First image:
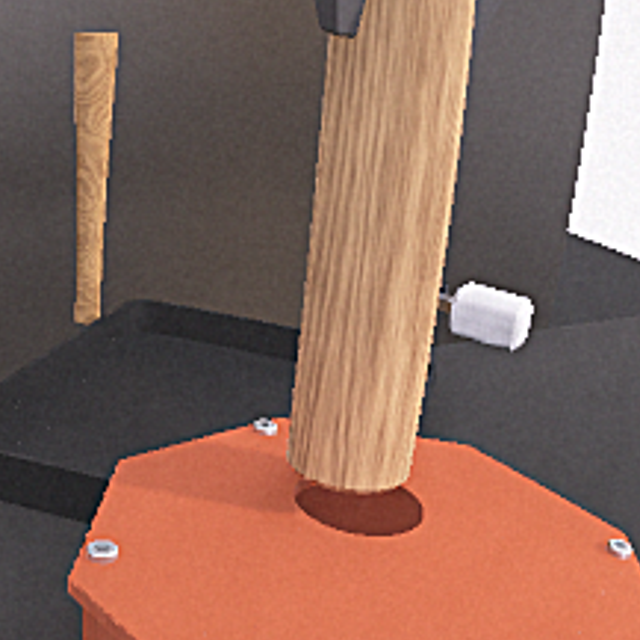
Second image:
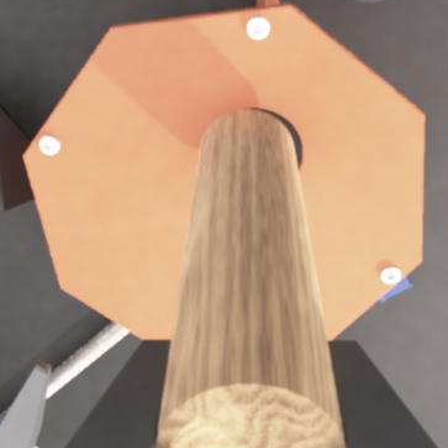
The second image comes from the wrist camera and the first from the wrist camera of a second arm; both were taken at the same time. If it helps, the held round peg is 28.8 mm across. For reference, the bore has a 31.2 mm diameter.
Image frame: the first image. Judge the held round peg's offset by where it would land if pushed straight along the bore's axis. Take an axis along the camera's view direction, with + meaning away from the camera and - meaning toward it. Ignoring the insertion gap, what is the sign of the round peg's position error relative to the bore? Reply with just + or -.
+

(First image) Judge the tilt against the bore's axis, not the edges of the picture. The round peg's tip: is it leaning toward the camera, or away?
toward

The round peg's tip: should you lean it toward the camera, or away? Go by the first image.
away

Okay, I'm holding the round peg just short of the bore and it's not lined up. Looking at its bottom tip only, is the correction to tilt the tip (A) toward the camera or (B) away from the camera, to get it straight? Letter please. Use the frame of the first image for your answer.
B

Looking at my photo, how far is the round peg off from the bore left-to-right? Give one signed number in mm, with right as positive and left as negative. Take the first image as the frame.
-4.1 mm
